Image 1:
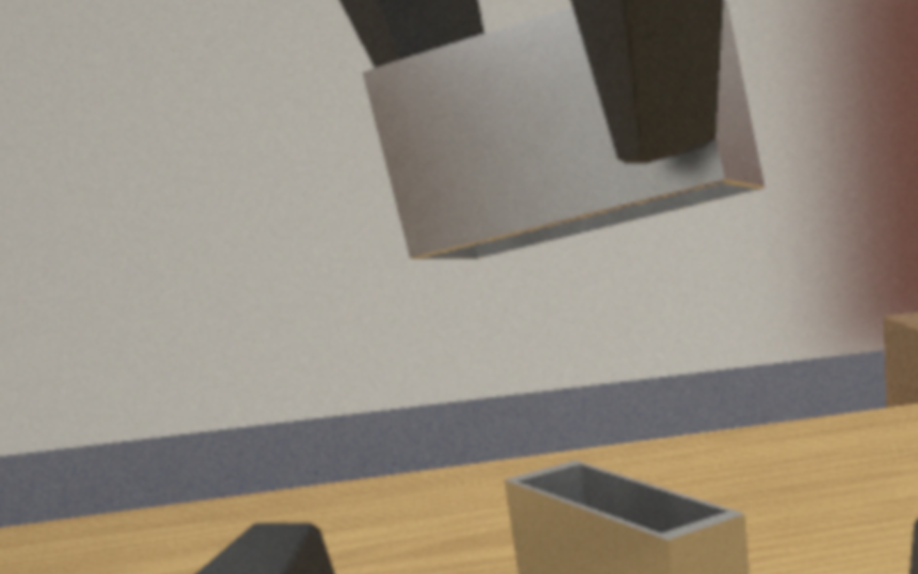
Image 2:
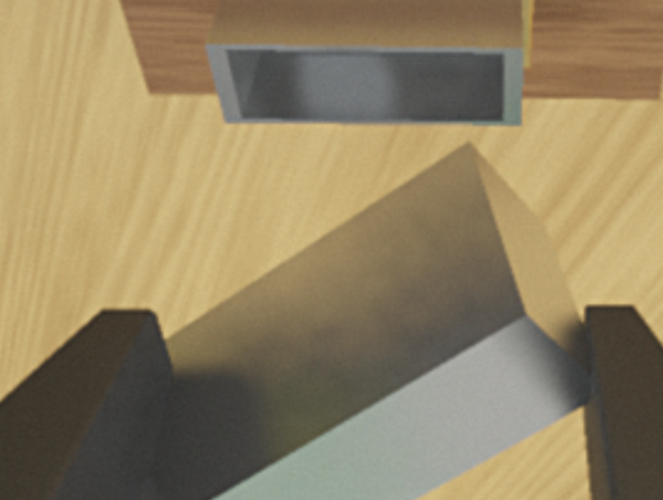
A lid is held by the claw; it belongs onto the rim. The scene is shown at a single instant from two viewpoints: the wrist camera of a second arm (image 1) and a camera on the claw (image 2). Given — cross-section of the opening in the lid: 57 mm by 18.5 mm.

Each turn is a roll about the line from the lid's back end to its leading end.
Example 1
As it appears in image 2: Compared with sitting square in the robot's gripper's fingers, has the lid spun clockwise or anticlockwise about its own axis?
anticlockwise
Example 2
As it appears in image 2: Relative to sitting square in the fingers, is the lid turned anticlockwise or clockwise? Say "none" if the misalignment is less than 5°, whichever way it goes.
anticlockwise
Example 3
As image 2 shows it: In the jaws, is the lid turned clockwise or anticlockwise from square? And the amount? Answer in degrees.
31° anticlockwise
